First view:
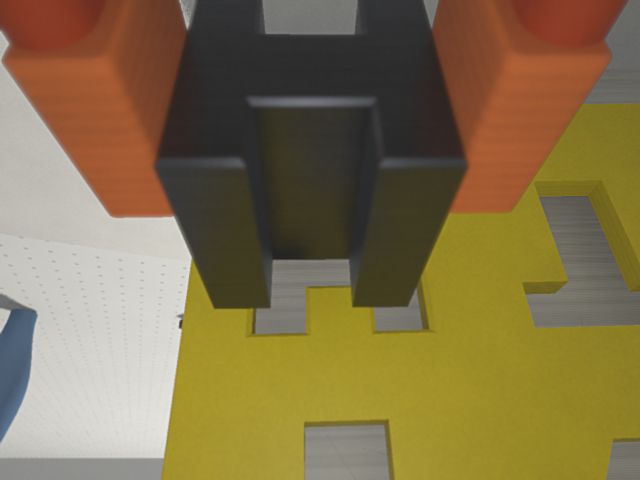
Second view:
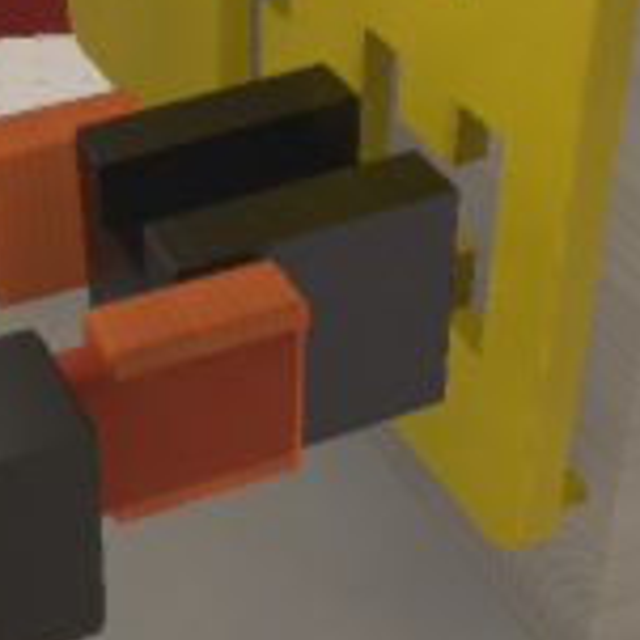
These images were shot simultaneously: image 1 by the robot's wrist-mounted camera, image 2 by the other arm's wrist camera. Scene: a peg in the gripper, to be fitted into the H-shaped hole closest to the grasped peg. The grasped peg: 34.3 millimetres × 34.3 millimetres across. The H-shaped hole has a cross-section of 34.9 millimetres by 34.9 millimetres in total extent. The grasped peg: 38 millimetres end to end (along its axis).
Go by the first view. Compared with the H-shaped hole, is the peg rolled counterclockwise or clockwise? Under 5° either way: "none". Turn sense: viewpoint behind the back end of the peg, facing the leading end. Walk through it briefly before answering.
Across its leading end, its midline runs from [227, 230] to [392, 229]
Matched to the H-shaped hole, that would run from [227, 231] to [392, 229]
So it's rolled about 1° clockwise
Answer: none

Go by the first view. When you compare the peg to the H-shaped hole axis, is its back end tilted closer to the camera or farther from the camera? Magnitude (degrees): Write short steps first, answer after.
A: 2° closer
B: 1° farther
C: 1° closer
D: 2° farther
If it were straight, the peg would be seen about 33° from end-on
It's seen about 35° from end-on
Its back end leans 35 - 33 = 2° farther from the camera, so its leading end points closer to the camera
Answer: D

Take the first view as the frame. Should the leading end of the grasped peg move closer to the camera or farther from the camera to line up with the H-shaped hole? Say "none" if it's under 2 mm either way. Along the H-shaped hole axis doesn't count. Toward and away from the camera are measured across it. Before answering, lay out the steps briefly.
The first view: leading end at [310, 230], H-shaped hole at [336, 251]
The second view: leading end at [386, 227], H-shaped hole at [415, 189]
Let g be the gap along the axis, d the offset away from the first view's camera, and s the offset to the right in the first view
s ≈ -5.5 mm
In the first view it looks 3.8 mm out along the axis: 0.5 g + 0.87 d + 0.05 s = 3.8
In the second view it looks 5.1 mm out along the axis: 0.89 g + 0.31 d + 0.35 s = 5.1
Solving: g = 7.8 mm, d = 0.2 mm
Answer: none

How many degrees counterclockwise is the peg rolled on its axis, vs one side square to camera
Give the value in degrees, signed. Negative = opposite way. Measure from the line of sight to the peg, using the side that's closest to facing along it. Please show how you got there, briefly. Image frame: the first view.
Across its leading end, its midline runs from [227, 230] to [392, 229]
Square to the camera, that would run from [227, 230] to [393, 230]
So it's rolled about 1° counterclockwise
Answer: 1
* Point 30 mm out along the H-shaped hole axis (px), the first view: [344, 156]
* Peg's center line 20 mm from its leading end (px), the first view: [310, 160]
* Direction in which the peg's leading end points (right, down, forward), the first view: [-0.02, 0.55, 0.84]
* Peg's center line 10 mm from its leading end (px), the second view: [319, 246]
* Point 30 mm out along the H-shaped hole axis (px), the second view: [219, 242]
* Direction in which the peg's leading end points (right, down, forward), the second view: [0.94, -0.25, 0.25]
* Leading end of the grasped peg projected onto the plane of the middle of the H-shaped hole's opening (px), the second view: [436, 213]
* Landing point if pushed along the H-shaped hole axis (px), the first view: [311, 249]
